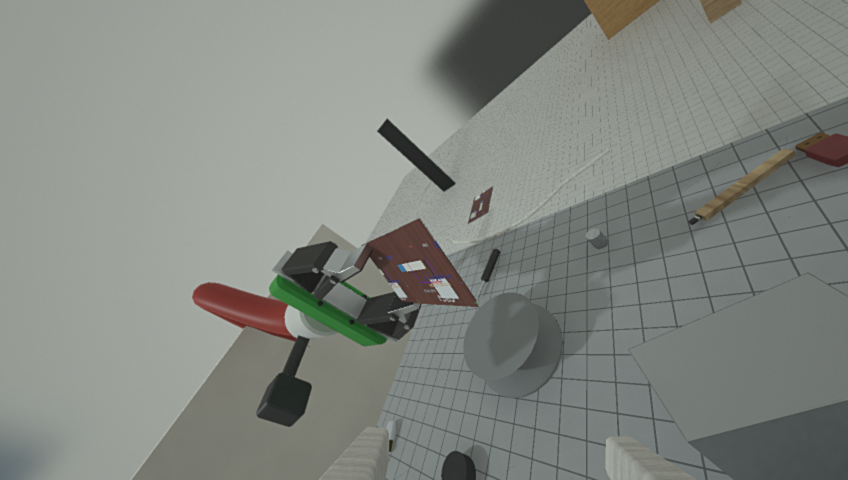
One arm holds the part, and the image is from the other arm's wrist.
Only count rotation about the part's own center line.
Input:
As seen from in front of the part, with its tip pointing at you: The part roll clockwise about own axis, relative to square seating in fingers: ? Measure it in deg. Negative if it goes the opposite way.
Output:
+19
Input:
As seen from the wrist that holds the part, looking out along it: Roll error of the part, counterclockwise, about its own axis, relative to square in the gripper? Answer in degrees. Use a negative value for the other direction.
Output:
+19
